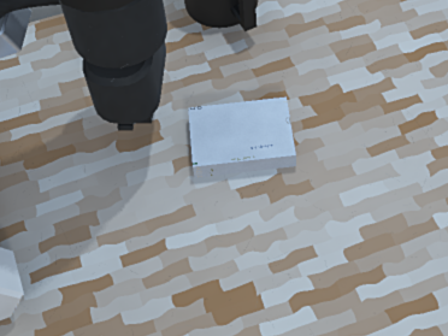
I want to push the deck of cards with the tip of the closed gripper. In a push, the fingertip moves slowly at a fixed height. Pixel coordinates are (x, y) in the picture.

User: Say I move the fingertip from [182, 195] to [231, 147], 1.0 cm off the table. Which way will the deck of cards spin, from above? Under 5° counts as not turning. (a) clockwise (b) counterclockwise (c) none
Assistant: a
